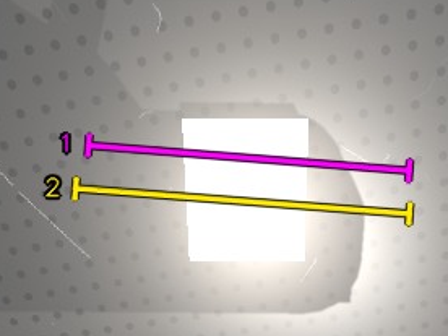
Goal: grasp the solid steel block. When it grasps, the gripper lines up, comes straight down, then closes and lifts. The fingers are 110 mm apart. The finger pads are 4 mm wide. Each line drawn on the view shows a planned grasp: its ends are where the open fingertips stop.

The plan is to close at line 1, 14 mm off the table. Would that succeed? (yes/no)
yes
